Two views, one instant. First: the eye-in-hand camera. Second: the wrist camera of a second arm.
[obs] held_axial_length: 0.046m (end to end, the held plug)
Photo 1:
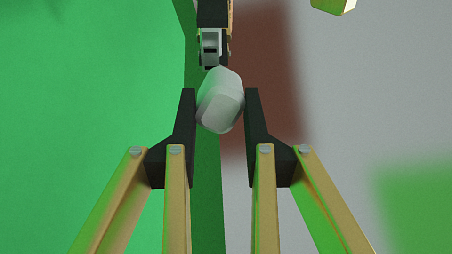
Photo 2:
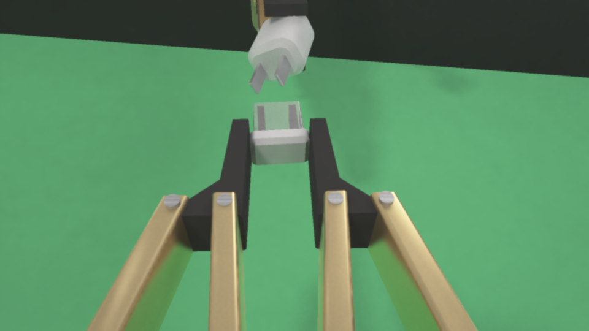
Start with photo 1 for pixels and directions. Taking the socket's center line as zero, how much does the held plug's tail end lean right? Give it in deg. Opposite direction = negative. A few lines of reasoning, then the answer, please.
Tip at [218, 76]
30 mm back along its center line: [219, 98]
If it were straight, that would be at [218, 112]
The difference has a component of 0.7 px right
At about 1.92 px/mm, that's 0.7 / 1.92 = 0.4 mm
Its tail end leans asin(0.4 / 30) = 1° that way, so its tip points left
Answer: 1

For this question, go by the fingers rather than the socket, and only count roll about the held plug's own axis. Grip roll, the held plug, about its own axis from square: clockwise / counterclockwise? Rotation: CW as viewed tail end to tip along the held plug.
Clockwise

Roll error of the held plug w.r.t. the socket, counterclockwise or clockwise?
Clockwise

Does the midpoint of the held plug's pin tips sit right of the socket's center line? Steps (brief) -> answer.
Tip at [218, 76], socket at [210, 59]
Gap along the axis ≈ 12.2 mm
Pushed straight in, it lands at [218, 64]
Its miss has a component of 8.3 px right
Scale that way ≈ 1.62 px/mm
Offset = 8.3 / 1.62 = 5.1 mm
Answer: Yes

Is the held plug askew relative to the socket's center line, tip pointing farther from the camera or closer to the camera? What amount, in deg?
17 degrees farther

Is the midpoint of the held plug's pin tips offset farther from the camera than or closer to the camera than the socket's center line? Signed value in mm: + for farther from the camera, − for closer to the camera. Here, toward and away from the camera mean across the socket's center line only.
3.5

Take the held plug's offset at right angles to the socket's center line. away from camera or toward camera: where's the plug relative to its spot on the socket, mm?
away from camera, 3.5 mm

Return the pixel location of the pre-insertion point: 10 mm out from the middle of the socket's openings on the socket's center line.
[210, 69]

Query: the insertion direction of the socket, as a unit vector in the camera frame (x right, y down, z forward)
[-0.02, -0.74, 0.67]

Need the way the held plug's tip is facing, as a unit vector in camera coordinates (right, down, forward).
[-0.04, -0.51, 0.86]

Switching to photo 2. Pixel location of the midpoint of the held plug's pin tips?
[266, 85]

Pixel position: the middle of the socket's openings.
[276, 112]

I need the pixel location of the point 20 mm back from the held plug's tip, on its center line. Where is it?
[277, 58]

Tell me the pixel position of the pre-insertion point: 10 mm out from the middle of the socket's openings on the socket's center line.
[275, 97]

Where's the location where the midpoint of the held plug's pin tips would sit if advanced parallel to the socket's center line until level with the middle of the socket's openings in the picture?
[267, 103]

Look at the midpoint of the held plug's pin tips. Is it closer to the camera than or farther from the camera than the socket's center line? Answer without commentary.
Closer
